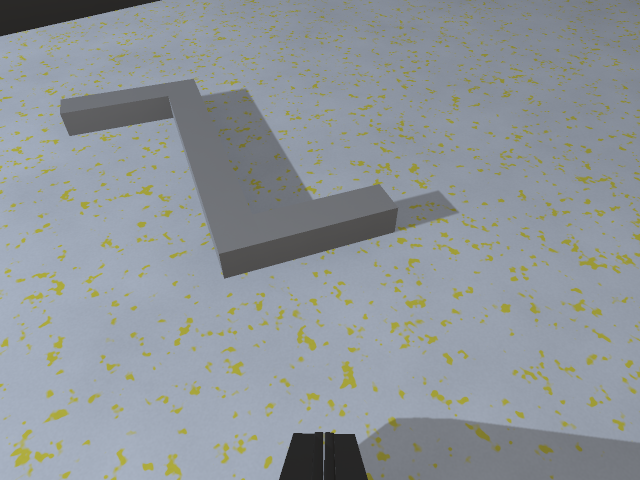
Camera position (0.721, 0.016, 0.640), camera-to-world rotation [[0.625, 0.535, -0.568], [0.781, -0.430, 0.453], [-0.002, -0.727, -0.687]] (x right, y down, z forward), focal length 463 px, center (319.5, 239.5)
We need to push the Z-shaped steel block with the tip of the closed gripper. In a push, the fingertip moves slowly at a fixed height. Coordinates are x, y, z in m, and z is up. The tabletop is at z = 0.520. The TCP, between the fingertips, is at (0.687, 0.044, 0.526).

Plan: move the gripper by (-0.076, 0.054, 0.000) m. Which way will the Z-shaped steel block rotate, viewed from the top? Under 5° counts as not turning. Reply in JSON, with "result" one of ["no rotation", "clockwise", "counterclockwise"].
{"result": "counterclockwise"}
